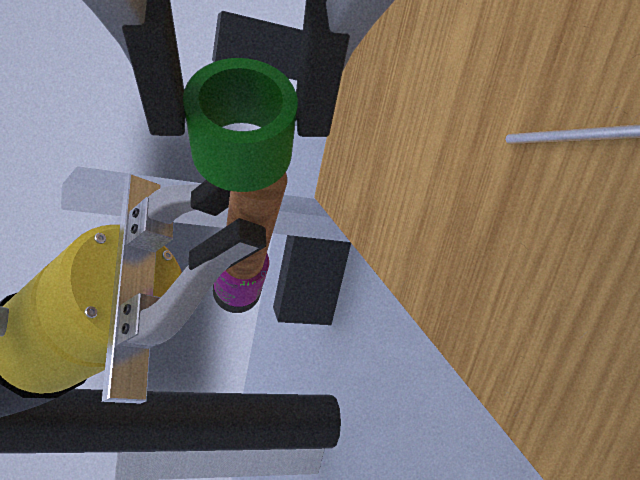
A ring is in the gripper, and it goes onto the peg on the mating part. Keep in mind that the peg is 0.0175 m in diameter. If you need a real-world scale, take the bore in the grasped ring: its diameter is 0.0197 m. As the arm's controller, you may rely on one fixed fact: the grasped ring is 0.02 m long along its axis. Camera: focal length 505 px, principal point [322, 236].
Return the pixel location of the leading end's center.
[242, 151]

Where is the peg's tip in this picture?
[260, 177]

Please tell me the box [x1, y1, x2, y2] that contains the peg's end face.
[232, 154, 287, 200]

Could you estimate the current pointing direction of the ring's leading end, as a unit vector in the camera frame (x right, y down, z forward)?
[-0.12, 0.47, 0.87]

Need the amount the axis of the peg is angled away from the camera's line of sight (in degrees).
35

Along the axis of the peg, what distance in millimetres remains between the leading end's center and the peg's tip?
22.6 mm

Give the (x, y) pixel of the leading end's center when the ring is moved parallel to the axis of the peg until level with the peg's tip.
[236, 195]

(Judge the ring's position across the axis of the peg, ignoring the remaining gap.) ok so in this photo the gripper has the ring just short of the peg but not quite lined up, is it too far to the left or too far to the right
too far to the left

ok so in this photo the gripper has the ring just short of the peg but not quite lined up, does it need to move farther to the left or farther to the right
farther to the right

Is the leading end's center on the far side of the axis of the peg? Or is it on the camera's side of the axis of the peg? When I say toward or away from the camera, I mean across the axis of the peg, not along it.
Camera's side

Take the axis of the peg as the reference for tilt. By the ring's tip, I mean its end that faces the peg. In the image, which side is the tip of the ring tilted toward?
Right

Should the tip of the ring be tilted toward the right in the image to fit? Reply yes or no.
no

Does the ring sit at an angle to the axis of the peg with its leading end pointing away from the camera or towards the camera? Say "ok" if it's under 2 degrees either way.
ok
